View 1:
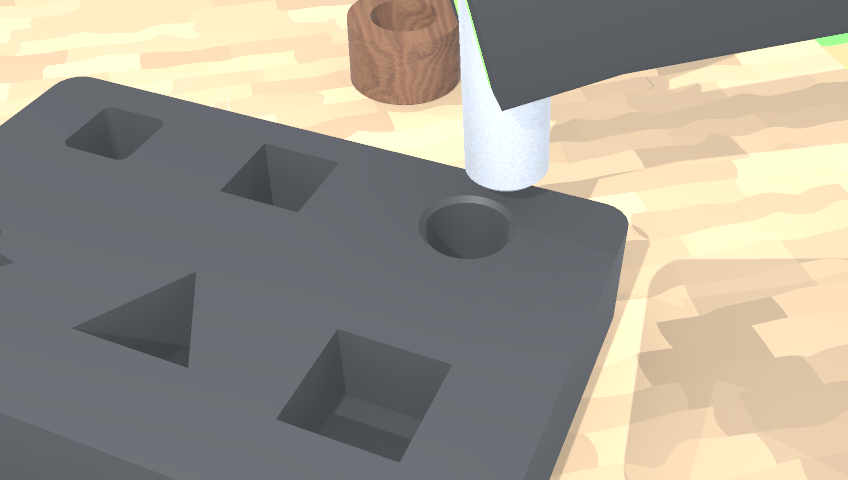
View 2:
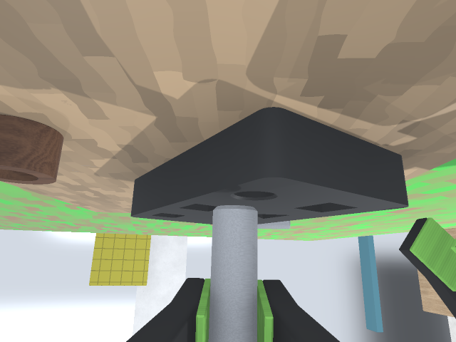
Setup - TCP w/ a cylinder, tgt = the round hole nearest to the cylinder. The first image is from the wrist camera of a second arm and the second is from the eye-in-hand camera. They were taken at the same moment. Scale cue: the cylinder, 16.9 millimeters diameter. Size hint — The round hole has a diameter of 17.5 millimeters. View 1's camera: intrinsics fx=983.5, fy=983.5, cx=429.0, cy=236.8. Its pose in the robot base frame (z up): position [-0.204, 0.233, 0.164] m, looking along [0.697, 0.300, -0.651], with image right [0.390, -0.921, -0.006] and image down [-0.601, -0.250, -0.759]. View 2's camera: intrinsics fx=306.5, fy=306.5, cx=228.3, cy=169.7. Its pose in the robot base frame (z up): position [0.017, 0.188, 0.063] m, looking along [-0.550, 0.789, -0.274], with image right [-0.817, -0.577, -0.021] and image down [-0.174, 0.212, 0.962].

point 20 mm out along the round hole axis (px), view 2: (254, 245)
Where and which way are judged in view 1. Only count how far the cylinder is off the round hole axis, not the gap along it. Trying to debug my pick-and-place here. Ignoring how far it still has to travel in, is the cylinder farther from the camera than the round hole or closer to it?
Farther
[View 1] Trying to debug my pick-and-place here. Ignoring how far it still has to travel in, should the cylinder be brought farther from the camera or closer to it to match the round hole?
Closer
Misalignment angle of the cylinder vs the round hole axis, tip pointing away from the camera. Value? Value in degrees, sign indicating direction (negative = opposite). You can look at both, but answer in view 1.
0.7
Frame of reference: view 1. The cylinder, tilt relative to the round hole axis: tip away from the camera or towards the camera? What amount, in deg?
away, 0.7°
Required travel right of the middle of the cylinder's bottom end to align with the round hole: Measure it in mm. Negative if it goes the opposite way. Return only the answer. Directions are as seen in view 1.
-7
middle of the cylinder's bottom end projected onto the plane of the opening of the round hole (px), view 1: (505, 194)
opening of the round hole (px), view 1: (467, 225)
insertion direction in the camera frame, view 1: [0.01, 0.76, 0.65]
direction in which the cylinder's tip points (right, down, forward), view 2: [0.02, -0.97, 0.22]
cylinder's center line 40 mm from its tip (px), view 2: (233, 321)
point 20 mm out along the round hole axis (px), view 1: (469, 143)
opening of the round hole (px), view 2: (254, 196)
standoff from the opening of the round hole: 6 mm
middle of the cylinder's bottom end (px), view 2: (235, 207)
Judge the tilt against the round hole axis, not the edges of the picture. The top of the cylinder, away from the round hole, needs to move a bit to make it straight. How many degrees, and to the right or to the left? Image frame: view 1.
2.9° to the right
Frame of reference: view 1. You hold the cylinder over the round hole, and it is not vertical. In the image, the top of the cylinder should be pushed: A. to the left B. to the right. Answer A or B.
B
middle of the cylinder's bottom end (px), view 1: (506, 170)
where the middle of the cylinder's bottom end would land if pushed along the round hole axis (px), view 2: (235, 190)
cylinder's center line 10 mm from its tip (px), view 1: (506, 129)
